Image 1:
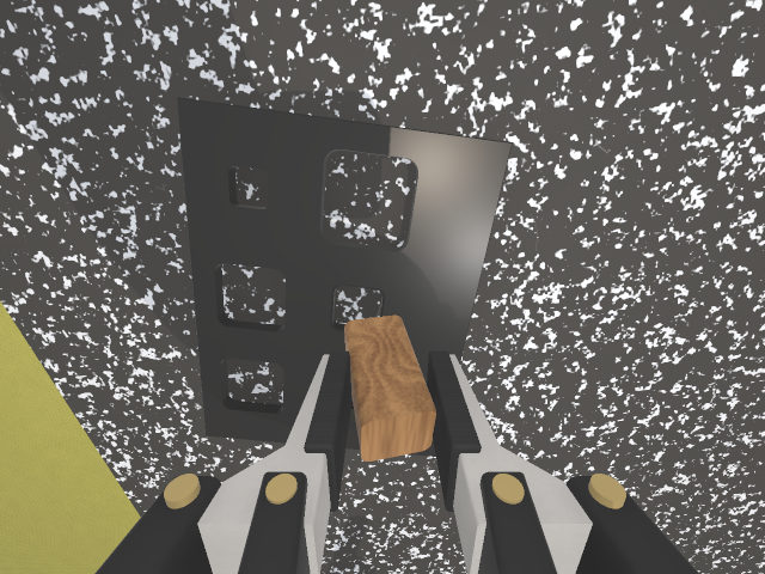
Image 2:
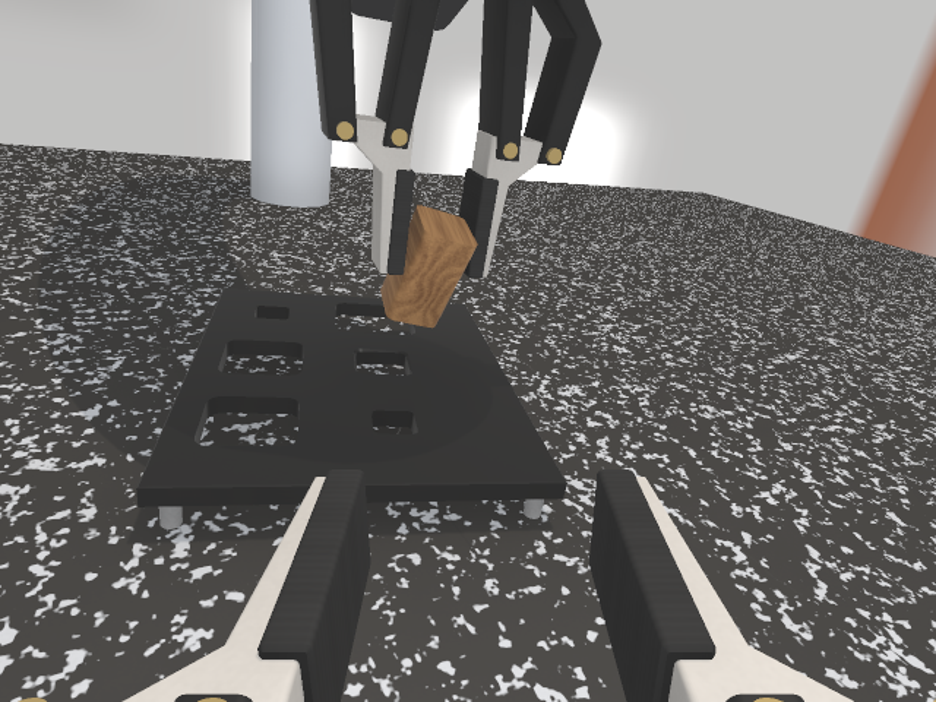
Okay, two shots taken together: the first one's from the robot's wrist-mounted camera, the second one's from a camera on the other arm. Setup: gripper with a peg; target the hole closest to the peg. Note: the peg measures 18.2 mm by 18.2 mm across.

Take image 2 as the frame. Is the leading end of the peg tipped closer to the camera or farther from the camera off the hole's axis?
Farther
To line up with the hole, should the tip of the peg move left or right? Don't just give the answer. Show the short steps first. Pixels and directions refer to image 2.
Leading end at (407, 307), hole at (382, 361)
Gap along the axis ≈ 21.0 mm
Pushed straight in, it lands at (401, 362)
Its miss has a component of 19.0 px right
Scale that way ≈ 2.82 px/mm
Offset = 19.0 / 2.82 = 6.7 mm
So: Left
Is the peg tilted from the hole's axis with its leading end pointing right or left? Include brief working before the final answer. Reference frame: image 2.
Leading end at (407, 307)
30 mm back along its center line: (442, 235)
If it were straight, that would be at (417, 221)
The difference has a component of 25.2 px right
At about 3.13 px/mm, that's 25.2 / 3.13 = 8.1 mm
Its back end leans asin(8.1 / 30) = 16° that way, so its leading end points left
So: Left
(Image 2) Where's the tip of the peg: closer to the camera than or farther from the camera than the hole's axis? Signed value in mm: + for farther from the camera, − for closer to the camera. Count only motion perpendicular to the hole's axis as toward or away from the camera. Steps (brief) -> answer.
Image 2: leading end at (407, 307), hole at (382, 361)
Image 1: leading end at (373, 338), hole at (356, 310)
Let g be the gap along the axis, d the offset away from image 2's camera, and s the offset to the right in image 2
s ≈ 6.7 mm
In image 2 it looks 19.4 mm out along the axis: 0.9 g + 0.44 d - 0.01 s = 19.4
In image 1 it looks 8.1 mm out along the axis: 0.42 g - 0.91 d + 0.07 s = 8.1
Solving: g = 21.0 mm, d = 1.3 mm
So: 1.3
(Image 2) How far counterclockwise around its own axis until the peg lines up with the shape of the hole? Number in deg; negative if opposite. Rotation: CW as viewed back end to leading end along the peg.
-7
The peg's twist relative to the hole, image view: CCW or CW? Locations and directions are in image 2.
CCW
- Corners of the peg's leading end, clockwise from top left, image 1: (343, 321), (402, 314), (399, 354), (346, 361)
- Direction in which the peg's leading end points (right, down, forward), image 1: [-0.20, -0.59, 0.78]
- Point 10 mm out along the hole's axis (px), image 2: (385, 335)
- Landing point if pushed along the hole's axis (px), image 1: (374, 311)
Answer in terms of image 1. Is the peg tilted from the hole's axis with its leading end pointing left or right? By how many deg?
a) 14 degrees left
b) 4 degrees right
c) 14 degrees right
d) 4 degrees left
a
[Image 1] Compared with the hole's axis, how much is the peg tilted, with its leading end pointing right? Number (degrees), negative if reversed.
-14
